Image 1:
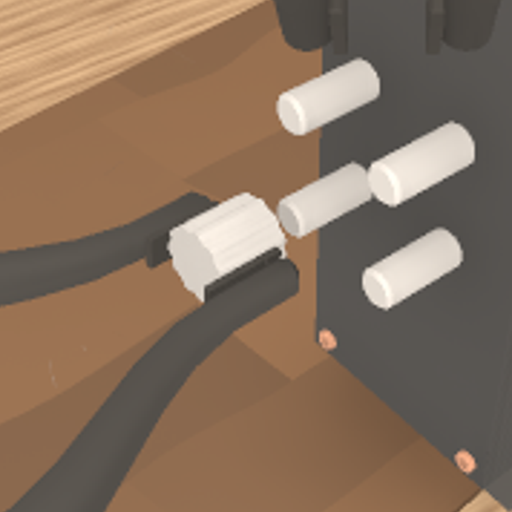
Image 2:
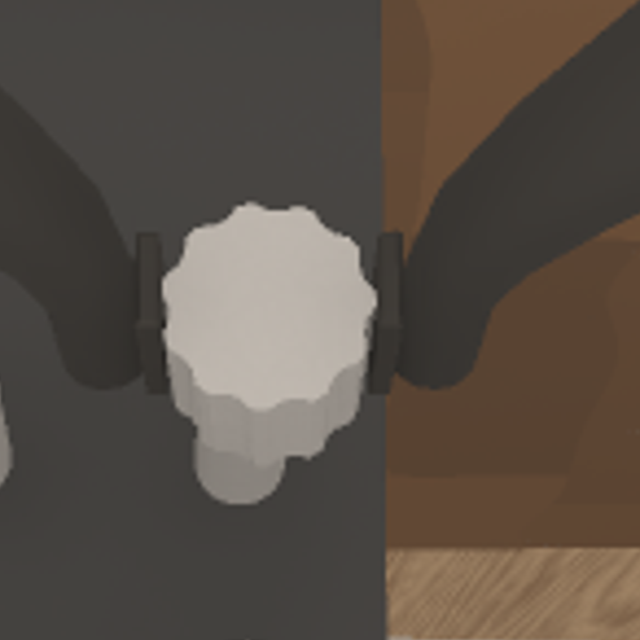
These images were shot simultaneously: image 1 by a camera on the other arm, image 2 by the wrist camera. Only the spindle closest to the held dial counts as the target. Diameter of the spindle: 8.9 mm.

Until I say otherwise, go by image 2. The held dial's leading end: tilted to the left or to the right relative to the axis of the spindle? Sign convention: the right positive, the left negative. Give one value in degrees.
2.8
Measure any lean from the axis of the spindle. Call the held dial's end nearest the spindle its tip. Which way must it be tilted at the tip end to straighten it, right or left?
left
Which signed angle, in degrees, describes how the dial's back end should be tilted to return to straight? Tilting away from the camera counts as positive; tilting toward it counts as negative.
+2.7°
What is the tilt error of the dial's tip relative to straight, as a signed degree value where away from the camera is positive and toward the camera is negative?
+2.7°
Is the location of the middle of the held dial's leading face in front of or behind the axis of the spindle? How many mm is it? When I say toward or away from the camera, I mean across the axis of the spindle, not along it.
0.2 mm behind
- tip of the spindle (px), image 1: [288, 219]
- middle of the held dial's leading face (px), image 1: [259, 230]
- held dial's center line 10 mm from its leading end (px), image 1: [221, 250]
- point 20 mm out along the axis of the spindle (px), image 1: [210, 261]
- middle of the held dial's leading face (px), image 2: [267, 370]
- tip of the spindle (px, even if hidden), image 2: [248, 395]
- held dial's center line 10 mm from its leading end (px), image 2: [267, 333]
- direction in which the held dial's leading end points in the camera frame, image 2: [0.03, 0.16, 0.99]
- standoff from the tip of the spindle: 6.6 mm
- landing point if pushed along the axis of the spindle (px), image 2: [263, 395]
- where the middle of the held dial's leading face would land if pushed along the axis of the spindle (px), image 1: [284, 216]
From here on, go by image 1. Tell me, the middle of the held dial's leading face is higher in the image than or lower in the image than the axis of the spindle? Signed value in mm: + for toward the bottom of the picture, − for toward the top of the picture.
-1.0
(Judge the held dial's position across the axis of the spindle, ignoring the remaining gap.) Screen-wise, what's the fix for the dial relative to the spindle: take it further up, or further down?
Take it further down on the screen.
